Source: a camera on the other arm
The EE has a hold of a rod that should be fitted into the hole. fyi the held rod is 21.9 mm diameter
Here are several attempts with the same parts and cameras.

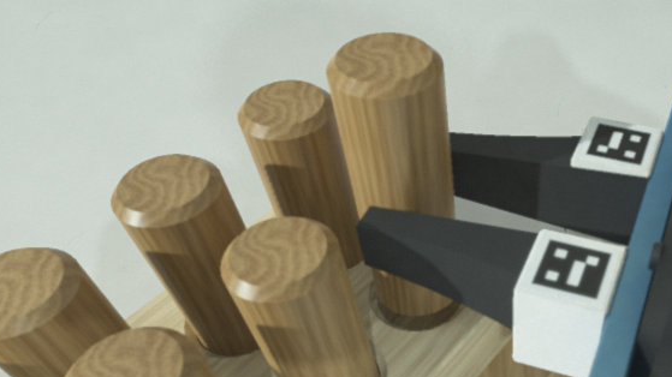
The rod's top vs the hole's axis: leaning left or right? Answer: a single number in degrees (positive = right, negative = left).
0.9
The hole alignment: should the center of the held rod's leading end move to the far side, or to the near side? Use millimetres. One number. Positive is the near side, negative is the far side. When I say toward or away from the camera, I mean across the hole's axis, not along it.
-0.1
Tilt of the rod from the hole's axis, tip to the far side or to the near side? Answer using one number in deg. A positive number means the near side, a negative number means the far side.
1.8
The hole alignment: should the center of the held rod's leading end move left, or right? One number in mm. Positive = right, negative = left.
-0.2

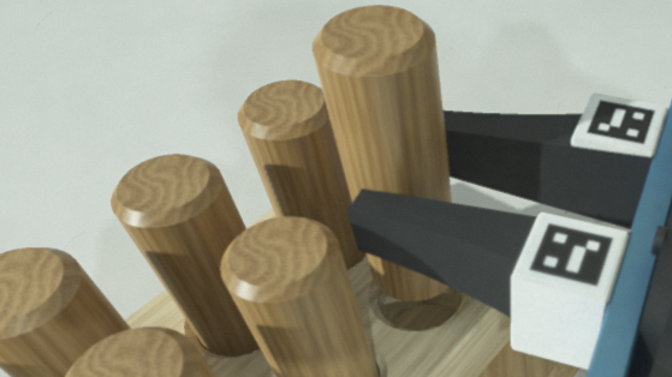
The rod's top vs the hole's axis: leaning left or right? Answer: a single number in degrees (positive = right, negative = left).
-0.1
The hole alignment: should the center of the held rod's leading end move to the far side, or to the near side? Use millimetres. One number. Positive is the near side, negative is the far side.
0.2
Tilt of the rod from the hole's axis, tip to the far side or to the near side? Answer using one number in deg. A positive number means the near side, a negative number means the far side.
-0.1
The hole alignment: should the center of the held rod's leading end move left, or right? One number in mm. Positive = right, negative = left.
-0.1

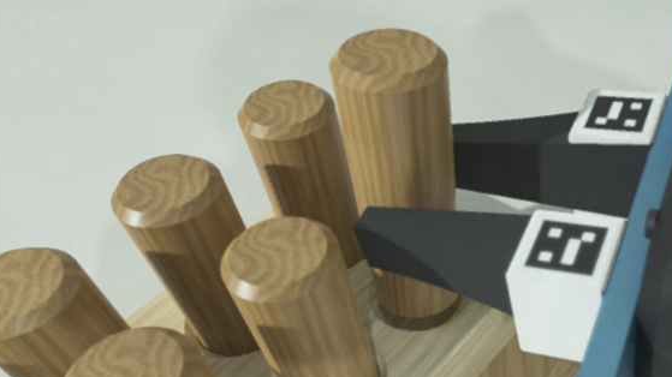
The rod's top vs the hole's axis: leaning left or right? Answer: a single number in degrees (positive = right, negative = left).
1.9
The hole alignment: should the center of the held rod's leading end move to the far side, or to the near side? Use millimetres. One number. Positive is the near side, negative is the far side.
-1.9
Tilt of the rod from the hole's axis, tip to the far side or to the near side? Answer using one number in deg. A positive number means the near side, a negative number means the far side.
2.9
